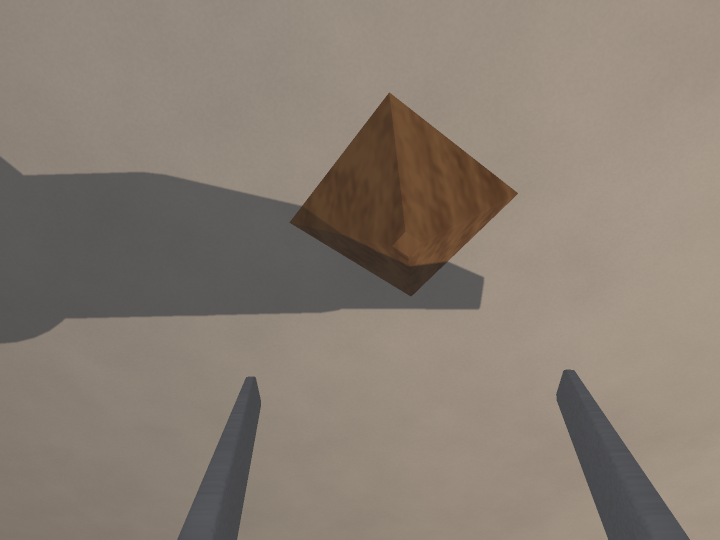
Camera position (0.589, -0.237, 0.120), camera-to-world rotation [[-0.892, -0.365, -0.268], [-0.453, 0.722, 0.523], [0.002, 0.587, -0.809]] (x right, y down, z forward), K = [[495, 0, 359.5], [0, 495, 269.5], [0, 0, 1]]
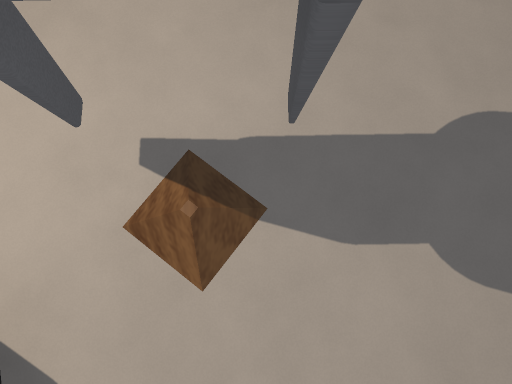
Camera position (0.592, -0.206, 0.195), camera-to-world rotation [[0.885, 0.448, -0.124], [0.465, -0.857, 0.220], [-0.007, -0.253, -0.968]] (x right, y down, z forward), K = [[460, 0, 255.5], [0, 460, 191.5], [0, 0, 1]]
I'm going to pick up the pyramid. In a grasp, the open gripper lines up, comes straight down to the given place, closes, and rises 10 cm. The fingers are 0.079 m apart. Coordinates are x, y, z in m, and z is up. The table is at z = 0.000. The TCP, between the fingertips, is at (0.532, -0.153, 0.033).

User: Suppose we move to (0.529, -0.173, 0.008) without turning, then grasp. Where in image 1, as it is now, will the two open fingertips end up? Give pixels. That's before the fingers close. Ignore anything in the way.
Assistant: (307, 282) and (585, 275)

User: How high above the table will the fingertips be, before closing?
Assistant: 0.008 m

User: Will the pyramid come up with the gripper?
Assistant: No
